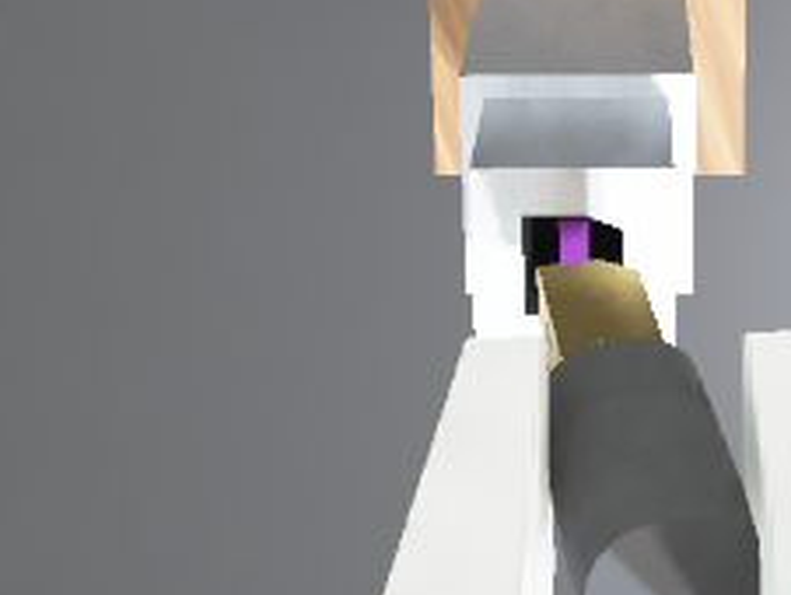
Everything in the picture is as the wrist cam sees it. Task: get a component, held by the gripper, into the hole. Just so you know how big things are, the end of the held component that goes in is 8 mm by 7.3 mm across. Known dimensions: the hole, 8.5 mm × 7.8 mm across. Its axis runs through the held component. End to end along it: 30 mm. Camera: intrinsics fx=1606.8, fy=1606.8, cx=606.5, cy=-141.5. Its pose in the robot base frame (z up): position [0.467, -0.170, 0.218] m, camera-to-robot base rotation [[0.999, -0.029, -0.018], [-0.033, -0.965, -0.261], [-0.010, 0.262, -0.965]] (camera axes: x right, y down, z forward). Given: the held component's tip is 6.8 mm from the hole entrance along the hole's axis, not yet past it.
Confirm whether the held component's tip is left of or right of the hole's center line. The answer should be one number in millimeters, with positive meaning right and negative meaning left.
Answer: 1.3
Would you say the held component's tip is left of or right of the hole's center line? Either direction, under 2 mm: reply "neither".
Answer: neither
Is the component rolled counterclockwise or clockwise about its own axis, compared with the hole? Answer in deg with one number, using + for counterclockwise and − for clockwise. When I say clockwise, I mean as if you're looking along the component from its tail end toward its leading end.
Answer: 1
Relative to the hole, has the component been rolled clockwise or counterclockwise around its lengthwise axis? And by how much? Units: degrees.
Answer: Counterclockwise, 1 degree
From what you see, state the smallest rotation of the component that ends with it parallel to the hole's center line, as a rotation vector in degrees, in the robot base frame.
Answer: [-1, -10, 0]
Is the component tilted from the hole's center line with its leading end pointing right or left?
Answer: Left
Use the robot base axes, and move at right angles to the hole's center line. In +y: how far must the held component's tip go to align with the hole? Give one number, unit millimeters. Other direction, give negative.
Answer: -0.3
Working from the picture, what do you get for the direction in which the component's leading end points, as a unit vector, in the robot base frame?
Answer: [-0.18, 0.01, -0.98]
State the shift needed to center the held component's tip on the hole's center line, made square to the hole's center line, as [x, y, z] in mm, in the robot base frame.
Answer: [-1.3, -0.3, 0.0]
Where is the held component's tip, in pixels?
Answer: (589, 308)
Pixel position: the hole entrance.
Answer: (573, 265)
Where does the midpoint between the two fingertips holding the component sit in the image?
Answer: (647, 454)
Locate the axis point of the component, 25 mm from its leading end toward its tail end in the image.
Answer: (659, 540)
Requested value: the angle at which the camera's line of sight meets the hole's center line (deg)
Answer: 29 degrees
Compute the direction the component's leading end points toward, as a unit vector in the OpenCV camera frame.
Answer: [-0.17, -0.26, 0.95]
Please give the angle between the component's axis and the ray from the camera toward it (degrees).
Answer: 32 degrees
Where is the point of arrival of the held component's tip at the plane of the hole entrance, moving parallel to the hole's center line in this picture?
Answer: (591, 261)
